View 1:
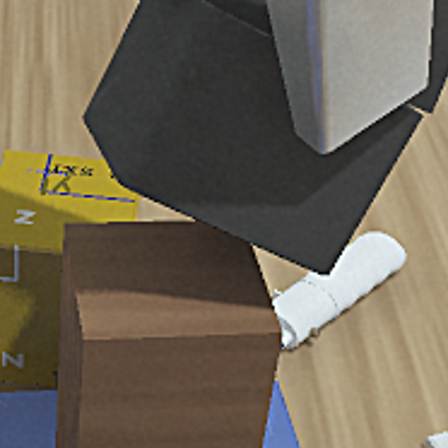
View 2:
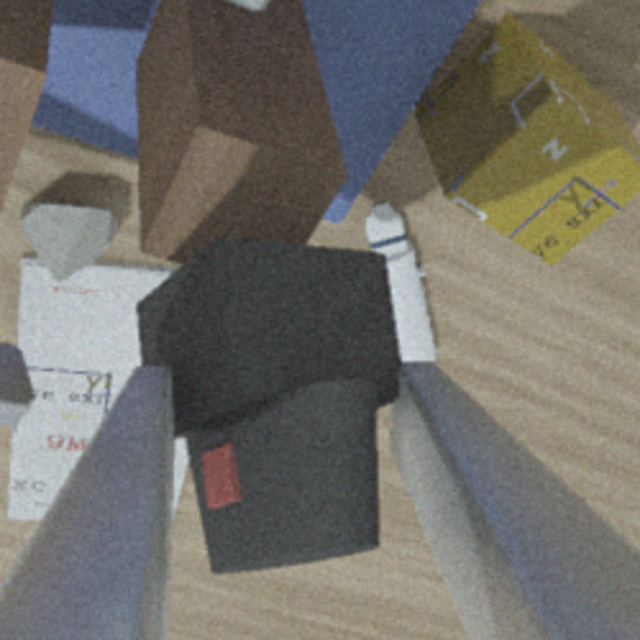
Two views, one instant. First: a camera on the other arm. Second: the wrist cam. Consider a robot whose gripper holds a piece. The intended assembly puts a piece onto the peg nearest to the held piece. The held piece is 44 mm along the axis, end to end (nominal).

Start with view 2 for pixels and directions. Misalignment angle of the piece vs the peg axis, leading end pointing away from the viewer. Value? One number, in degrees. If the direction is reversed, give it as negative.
-30
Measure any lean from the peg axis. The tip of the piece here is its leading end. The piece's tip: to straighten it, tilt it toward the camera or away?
Away, by 30°.
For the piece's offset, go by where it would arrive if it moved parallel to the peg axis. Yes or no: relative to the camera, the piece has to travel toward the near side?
Yes
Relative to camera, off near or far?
Far
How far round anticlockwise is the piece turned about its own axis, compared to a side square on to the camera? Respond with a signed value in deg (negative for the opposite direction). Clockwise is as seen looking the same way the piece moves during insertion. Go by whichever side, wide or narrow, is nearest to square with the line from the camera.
-32
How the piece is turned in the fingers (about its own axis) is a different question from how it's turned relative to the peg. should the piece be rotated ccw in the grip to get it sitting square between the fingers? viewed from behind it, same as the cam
yes
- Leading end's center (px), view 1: (199, 194)
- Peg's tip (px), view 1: (168, 275)
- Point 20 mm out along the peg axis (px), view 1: (182, 145)
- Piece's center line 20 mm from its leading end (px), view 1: (275, 55)
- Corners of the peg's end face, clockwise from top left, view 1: (63, 223), (242, 218), (283, 332), (83, 340)
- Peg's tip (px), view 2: (241, 215)
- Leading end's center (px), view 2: (256, 280)
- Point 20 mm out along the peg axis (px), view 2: (252, 297)
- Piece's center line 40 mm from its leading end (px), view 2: (286, 531)
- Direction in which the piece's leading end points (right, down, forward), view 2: [-0.10, -0.97, 0.21]
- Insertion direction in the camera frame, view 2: [-0.06, -0.74, 0.67]
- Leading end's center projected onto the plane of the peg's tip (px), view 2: (250, 239)
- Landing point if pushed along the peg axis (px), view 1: (192, 259)
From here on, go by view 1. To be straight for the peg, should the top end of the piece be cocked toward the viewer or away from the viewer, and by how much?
Toward the viewer, 21°
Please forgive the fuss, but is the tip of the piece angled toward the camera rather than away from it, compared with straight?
Yes
